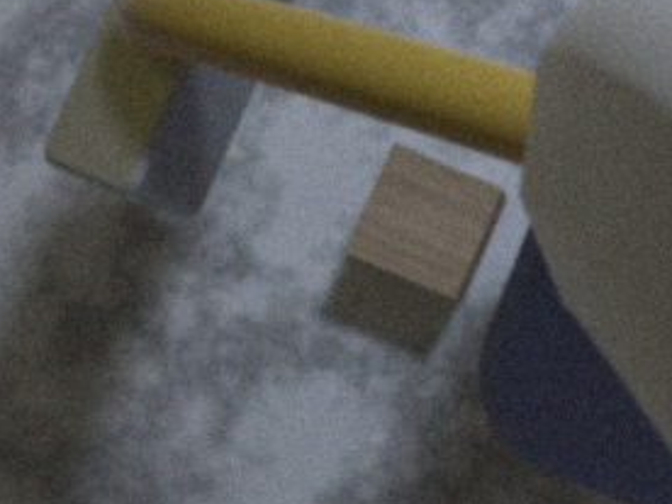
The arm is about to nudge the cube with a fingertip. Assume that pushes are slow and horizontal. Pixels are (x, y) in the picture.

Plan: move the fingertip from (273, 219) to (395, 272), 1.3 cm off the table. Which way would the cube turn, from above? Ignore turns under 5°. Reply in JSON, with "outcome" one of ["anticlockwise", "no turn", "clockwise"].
{"outcome": "anticlockwise"}
